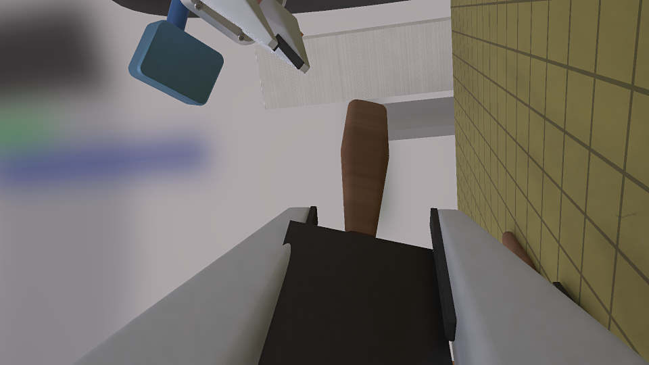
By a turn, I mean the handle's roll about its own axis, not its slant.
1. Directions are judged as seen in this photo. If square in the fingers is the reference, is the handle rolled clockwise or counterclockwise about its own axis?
Clockwise

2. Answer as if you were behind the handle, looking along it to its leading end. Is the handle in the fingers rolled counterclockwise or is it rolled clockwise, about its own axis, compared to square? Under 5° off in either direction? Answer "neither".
Clockwise

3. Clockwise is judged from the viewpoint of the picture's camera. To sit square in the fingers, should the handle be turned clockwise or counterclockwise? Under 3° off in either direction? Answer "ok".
Counterclockwise

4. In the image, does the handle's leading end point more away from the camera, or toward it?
Away

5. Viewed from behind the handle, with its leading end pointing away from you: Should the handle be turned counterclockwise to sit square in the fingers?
Yes
